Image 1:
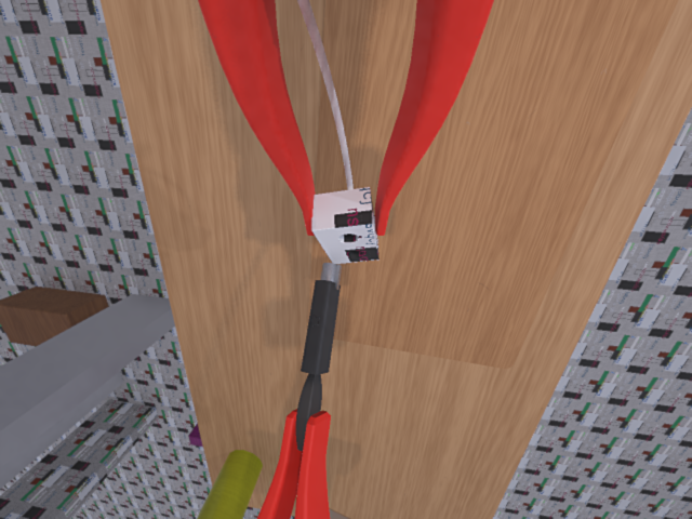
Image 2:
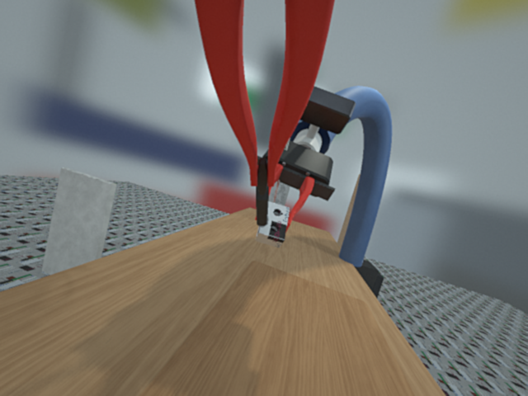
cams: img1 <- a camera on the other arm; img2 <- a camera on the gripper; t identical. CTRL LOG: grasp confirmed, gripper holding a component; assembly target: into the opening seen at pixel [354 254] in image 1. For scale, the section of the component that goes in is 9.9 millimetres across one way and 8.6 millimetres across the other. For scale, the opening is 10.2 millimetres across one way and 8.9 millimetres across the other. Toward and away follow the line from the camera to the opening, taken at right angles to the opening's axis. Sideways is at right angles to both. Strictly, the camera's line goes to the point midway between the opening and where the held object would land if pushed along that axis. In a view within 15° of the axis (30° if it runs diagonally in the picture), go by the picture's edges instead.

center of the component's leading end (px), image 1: (331, 264)
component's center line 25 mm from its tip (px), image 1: (323, 314)
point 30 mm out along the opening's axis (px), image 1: (357, 314)
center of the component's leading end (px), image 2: (261, 223)
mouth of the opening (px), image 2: (274, 227)
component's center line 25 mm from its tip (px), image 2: (262, 210)
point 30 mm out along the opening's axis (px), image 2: (283, 210)
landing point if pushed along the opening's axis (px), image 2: (261, 225)
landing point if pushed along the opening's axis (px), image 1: (330, 258)
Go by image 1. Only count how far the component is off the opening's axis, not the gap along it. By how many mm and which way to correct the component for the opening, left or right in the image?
12 mm right
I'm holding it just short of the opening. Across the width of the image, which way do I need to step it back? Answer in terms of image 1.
To the right.
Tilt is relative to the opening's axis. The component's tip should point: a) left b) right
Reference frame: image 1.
a
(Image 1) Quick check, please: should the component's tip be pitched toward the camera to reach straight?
No
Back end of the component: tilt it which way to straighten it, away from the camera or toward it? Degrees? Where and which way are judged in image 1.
Toward the camera, 8°
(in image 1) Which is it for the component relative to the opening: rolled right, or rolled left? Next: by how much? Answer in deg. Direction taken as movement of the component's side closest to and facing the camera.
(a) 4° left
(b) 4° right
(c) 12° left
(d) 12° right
c
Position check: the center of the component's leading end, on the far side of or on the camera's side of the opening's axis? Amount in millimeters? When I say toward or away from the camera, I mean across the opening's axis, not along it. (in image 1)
4 mm to the far side
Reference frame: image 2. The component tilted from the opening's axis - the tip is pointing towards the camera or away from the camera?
away
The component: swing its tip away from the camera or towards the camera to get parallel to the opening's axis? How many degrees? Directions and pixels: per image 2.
8° towards
